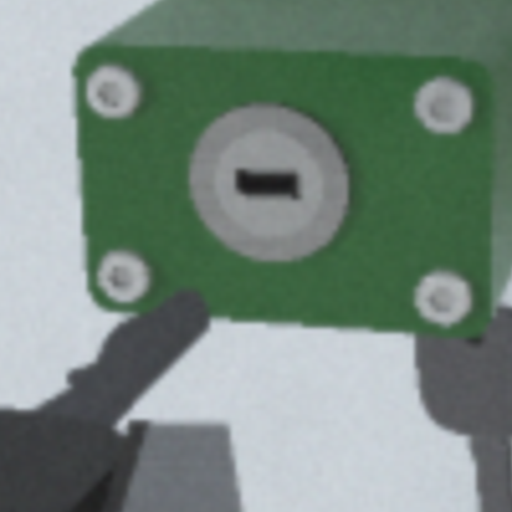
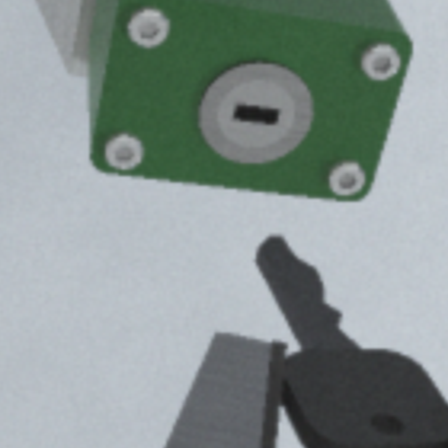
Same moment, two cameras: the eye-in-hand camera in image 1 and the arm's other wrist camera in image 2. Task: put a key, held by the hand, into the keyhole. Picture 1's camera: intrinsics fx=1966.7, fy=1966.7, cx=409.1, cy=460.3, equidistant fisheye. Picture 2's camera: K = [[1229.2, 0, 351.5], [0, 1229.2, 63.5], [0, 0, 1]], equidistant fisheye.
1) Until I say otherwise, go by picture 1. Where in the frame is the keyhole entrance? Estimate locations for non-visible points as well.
(268, 184)
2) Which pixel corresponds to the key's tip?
(189, 300)
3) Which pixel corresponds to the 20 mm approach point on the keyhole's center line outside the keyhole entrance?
(218, 239)
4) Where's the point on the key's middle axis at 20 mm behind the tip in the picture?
(96, 390)
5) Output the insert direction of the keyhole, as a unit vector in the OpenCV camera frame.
[0.21, -0.43, 0.88]
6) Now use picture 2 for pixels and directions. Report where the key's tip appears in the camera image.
(274, 243)
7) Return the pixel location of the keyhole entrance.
(256, 114)
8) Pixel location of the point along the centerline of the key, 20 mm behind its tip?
(318, 322)
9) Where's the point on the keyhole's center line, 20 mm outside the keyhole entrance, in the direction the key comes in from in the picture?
(273, 176)
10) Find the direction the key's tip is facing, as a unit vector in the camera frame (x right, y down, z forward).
[-0.34, -0.40, 0.85]
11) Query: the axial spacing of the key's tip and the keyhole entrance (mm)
38.5
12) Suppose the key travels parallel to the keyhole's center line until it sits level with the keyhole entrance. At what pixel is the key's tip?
(240, 112)
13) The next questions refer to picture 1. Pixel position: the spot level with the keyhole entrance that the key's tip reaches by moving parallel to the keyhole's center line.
(290, 184)
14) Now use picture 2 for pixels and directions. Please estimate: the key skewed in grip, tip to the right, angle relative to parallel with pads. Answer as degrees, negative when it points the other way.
-21
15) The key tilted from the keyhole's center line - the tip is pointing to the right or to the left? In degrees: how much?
9° left
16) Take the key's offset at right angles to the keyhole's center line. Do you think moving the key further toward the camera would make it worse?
Yes
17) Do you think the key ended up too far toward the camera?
Yes
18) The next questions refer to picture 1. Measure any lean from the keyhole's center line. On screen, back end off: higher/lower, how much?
Lower, 4°
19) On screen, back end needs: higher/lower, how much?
Higher, 4°
